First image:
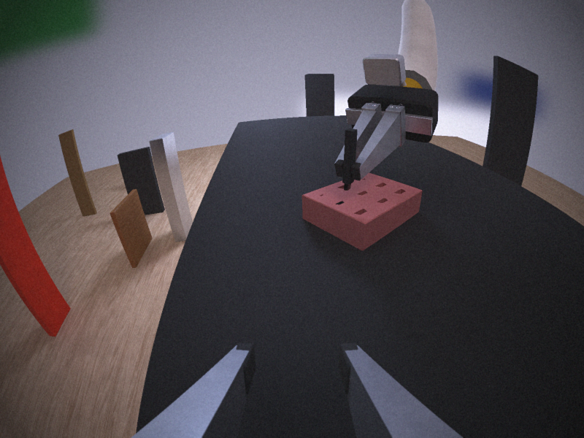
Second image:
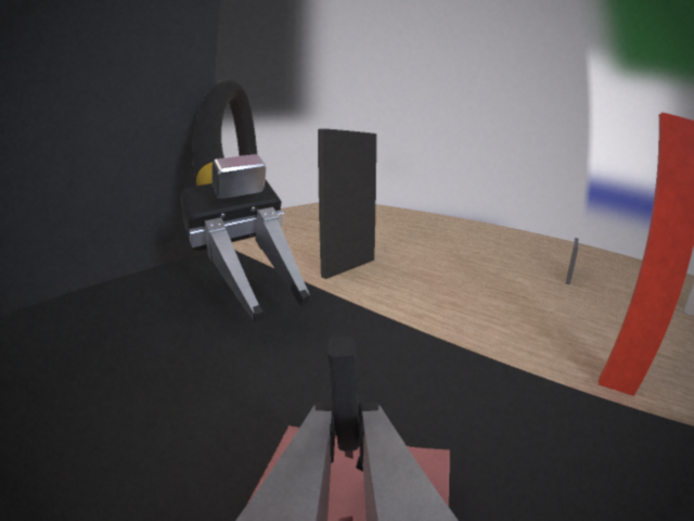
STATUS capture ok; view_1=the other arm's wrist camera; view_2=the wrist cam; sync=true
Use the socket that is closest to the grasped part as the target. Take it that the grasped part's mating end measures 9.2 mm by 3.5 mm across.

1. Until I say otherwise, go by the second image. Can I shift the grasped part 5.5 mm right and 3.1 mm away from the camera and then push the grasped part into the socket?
No. Swing the grasped part's rear end 2.6 degrees right, pivoting on its lower end. Roll it 13.5 degrees clockwise, as seen from its rear end. Then make that move, and slide it straight in.
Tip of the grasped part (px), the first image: (347, 189)
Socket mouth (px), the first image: (340, 203)
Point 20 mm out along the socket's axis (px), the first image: (340, 183)
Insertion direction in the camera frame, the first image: [0.04, 0.87, 0.49]
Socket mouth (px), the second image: (361, 462)
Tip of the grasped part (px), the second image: (349, 450)
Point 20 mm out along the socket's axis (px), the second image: (363, 437)
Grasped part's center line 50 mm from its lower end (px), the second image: (342, 358)
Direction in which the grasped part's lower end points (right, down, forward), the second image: [0.05, 0.95, 0.32]
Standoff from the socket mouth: 14.5 mm
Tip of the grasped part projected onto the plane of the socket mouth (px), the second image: (349, 467)
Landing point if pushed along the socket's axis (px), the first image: (346, 203)

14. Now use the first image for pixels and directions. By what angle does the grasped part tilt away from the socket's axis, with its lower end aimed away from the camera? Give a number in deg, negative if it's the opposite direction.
1.8

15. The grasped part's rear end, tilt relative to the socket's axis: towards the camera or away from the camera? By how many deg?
Towards, 1.8 degrees
